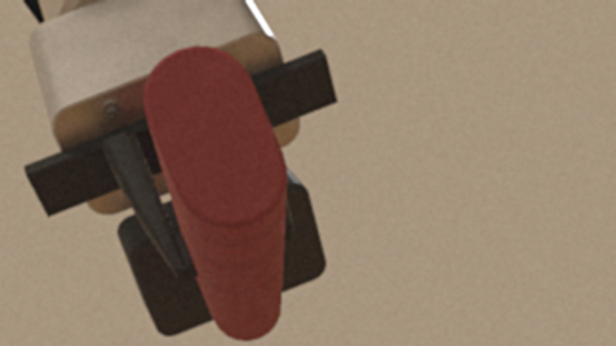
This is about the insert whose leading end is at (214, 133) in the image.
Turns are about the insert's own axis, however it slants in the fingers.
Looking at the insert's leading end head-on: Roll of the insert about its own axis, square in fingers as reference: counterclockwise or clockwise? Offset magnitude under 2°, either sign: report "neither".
neither
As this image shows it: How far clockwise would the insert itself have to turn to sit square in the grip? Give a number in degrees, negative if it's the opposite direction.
1
